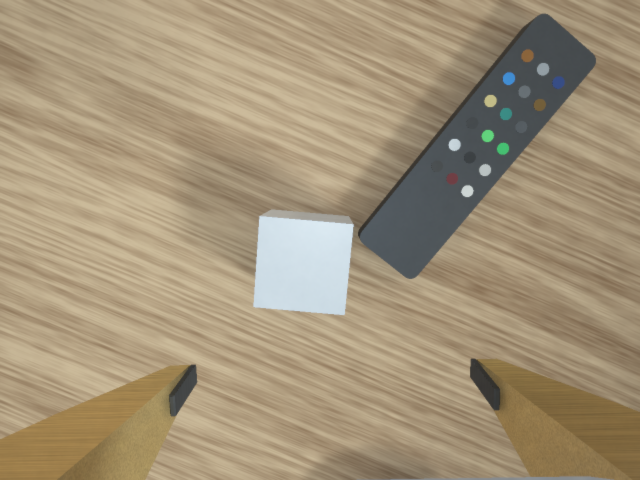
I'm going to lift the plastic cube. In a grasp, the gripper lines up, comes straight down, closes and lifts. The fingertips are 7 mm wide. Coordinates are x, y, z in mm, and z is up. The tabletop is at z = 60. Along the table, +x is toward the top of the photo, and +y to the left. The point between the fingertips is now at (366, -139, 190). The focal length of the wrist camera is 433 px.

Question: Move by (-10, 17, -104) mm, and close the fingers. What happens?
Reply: It slips out as the fingers close.

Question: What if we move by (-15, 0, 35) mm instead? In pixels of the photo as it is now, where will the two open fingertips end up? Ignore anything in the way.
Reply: (162, 471) and (504, 466)

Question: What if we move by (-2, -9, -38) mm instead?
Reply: (240, 339) and (461, 335)

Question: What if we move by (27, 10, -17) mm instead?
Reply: (183, 290) and (434, 284)

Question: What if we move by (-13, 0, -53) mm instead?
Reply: (229, 351) and (433, 346)

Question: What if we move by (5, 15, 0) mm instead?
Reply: (156, 358) and (429, 353)

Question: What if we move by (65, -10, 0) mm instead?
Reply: (217, 198) and (507, 190)

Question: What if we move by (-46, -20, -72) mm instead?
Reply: (276, 393) and (460, 389)
